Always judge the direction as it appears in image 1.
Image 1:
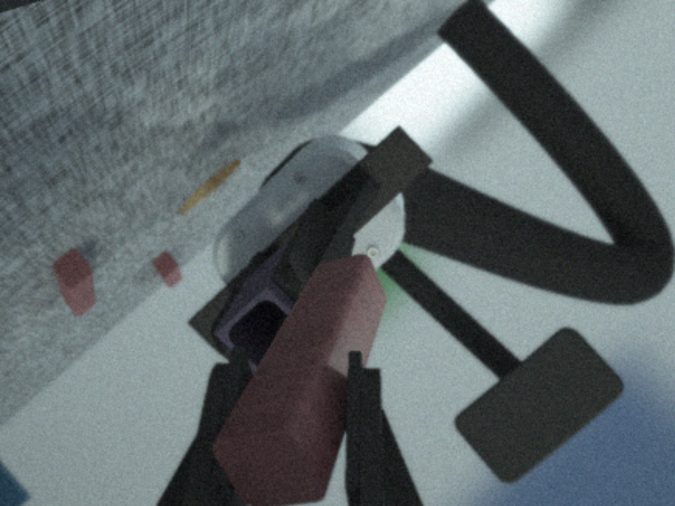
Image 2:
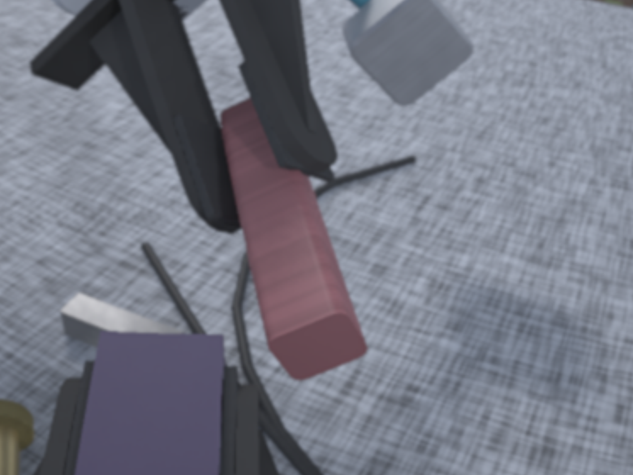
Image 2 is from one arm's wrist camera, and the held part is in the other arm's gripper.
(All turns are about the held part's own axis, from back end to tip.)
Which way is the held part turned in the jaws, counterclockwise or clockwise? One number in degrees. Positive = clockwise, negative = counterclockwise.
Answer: -21
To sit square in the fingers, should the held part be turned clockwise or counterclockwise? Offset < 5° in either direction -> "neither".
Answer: Clockwise
